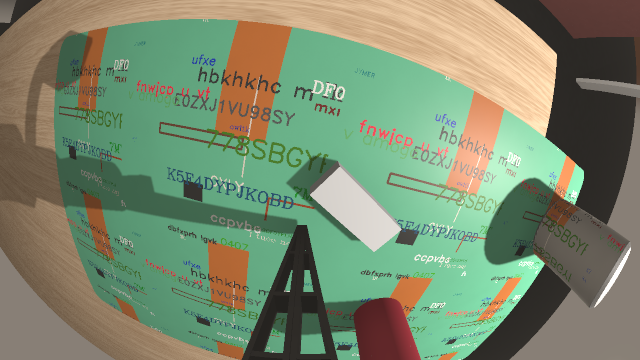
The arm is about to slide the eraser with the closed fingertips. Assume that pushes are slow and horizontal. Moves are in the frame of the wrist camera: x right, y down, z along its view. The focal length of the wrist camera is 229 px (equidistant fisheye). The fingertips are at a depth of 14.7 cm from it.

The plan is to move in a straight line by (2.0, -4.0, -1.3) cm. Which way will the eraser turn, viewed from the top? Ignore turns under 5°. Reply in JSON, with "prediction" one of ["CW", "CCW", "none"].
{"prediction": "CW"}
